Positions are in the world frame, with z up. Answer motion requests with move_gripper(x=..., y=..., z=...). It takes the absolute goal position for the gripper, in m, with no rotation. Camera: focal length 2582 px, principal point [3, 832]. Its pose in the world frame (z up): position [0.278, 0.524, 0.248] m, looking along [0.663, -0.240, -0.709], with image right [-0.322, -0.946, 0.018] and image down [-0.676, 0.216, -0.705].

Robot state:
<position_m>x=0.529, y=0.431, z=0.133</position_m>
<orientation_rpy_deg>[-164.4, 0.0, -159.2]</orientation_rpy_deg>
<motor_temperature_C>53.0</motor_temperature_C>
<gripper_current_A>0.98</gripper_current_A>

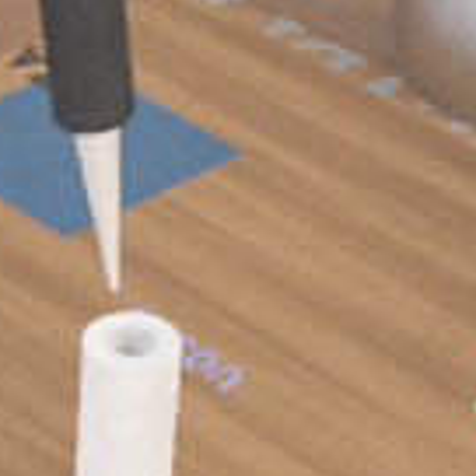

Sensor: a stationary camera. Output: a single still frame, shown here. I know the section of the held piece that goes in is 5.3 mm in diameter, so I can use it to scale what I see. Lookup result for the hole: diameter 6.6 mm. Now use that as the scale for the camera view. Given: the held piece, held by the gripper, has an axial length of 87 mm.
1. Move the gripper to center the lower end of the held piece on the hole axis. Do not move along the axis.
move_gripper(x=0.534, y=0.426, z=0.133)
